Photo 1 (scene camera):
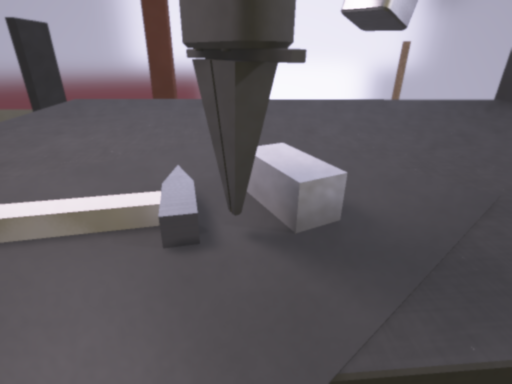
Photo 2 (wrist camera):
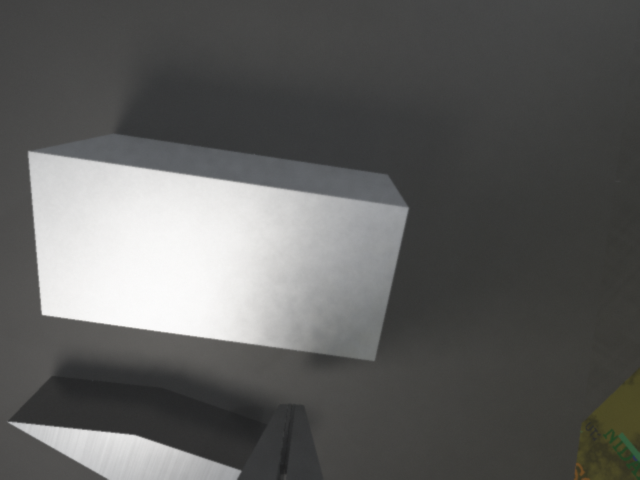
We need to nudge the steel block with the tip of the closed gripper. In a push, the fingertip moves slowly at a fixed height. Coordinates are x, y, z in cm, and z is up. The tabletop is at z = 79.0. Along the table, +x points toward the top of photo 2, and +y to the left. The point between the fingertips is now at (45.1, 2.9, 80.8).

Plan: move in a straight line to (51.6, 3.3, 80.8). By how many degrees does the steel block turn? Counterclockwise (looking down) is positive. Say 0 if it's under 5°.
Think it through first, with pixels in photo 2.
The push goes from (292, 408) to (276, 245).
In photo 2, it goes mostly up.
The center of mass is at (232, 237). Projected to the push's height, it's at (234, 233).
The push's line passes right of the center of mass.
Pushing up, right of the center of mass, turns it counterclockwise.
Answer: 16
